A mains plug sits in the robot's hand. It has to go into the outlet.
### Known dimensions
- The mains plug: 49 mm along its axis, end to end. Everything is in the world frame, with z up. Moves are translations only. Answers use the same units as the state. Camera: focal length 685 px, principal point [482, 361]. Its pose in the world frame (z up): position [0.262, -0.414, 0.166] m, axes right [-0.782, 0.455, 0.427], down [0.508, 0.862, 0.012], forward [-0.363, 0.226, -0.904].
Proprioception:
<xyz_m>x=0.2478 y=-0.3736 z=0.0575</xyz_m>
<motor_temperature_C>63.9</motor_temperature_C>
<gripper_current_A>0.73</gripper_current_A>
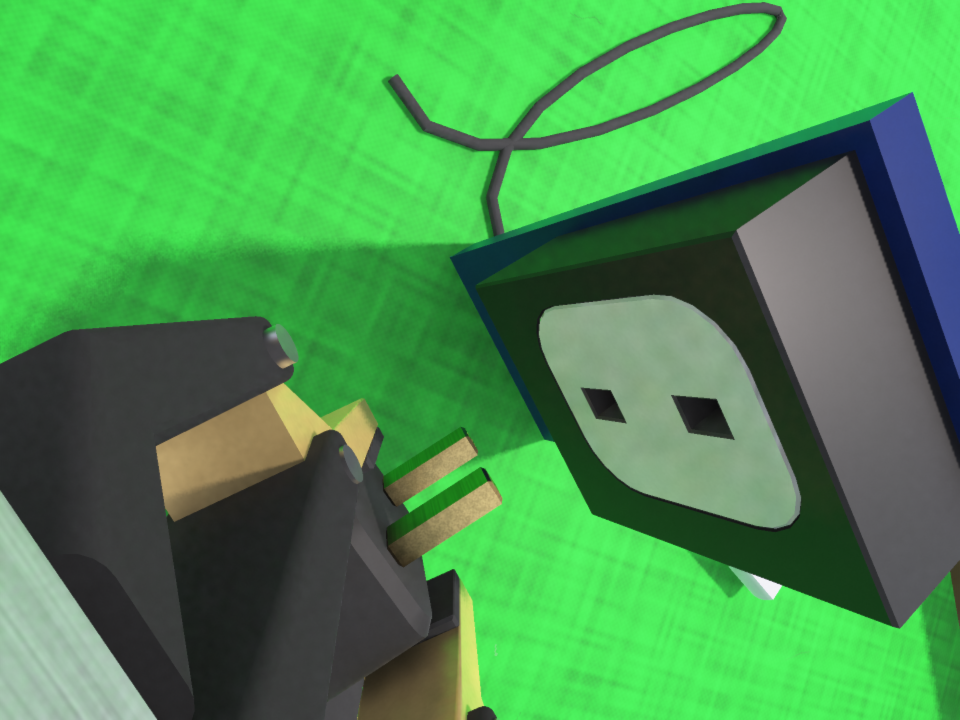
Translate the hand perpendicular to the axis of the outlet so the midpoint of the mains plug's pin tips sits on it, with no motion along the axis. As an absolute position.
x=0.2478 y=-0.3725 z=0.0775

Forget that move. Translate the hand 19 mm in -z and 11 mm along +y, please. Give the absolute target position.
x=0.2478 y=-0.3626 z=0.0385

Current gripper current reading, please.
0.73 A
